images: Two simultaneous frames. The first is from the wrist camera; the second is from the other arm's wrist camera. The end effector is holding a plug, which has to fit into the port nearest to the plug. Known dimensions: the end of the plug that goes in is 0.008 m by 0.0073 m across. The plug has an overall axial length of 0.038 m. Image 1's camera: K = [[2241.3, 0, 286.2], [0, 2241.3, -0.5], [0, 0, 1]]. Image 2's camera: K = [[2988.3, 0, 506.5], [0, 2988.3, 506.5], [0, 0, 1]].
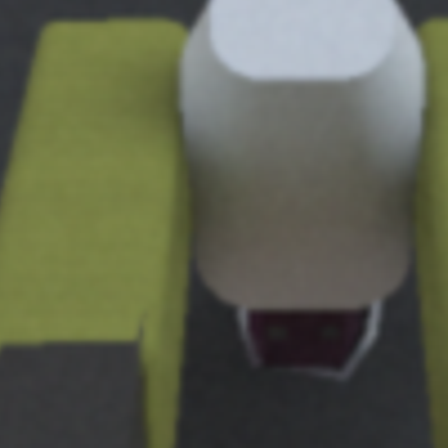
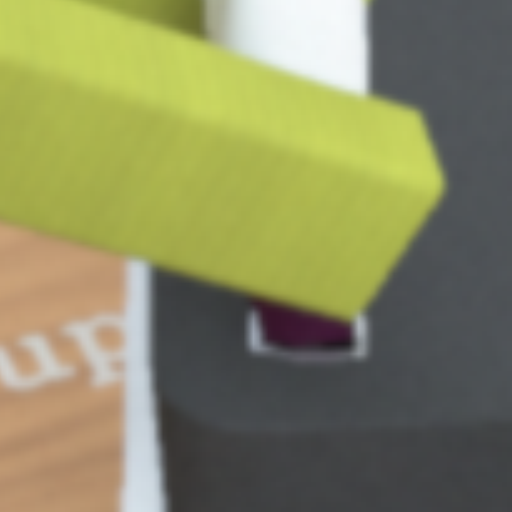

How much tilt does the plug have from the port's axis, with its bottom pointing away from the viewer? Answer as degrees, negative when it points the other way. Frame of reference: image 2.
0
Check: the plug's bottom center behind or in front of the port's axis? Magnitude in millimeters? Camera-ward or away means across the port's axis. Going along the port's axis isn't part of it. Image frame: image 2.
0 mm
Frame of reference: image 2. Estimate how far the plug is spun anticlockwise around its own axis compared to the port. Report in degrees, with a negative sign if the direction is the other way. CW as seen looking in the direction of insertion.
10
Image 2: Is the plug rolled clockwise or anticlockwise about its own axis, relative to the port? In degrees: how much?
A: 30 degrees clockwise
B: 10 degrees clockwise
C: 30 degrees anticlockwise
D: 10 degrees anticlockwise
D
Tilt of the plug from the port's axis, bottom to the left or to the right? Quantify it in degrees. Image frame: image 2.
0 degrees
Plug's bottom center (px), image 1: (303, 320)
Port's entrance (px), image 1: (309, 314)
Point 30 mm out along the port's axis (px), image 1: (309, 90)
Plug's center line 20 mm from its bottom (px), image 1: (302, 180)
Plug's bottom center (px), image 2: (298, 314)
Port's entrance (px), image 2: (306, 318)
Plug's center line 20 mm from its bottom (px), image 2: (289, 122)
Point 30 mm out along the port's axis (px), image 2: (293, 20)
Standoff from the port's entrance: 0 mm
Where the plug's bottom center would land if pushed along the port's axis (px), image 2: (298, 315)
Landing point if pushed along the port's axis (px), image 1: (303, 321)
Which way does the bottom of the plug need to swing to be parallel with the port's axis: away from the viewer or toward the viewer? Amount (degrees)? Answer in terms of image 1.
0 degrees
